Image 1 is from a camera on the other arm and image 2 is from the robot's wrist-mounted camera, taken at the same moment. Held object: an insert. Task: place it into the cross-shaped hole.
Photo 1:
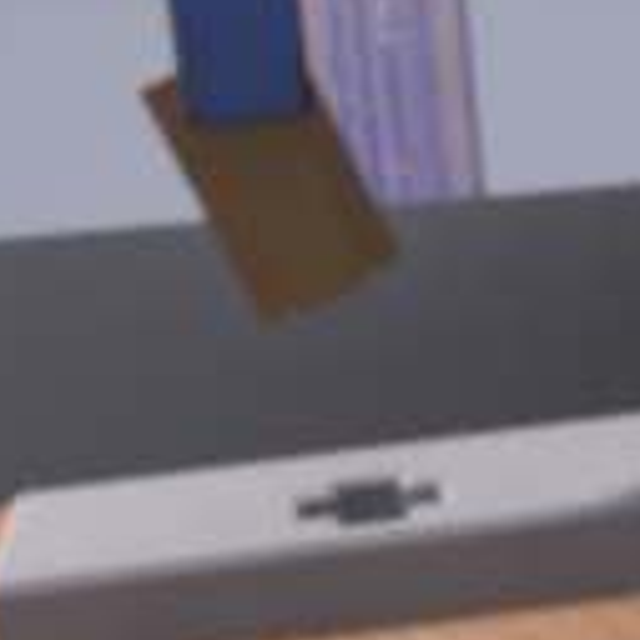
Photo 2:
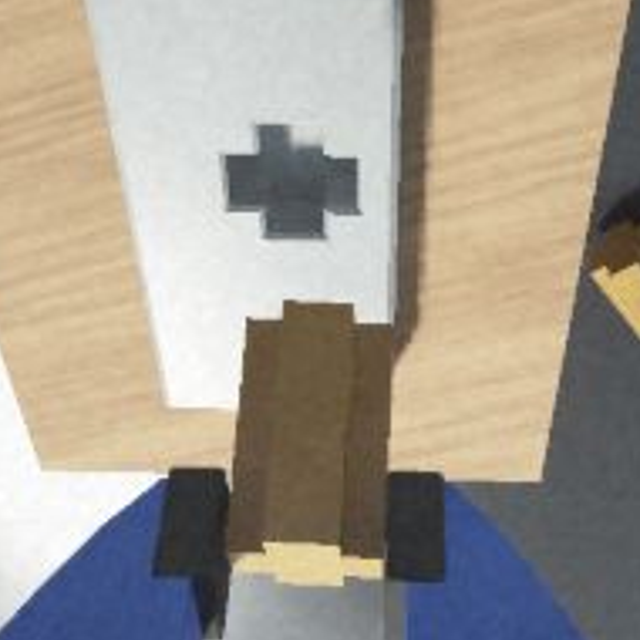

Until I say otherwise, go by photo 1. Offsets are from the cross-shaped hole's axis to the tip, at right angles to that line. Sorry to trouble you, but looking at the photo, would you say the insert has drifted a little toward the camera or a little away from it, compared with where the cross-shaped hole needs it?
toward

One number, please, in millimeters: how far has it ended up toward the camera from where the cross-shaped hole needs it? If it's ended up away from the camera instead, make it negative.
+5.7 mm

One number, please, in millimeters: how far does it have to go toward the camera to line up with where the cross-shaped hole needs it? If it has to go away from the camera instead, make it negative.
-5.7 mm

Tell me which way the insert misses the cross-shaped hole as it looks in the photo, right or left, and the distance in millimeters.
Left, 1.5 millimeters

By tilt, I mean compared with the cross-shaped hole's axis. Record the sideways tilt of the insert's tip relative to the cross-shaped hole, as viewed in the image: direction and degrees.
Right, 20°
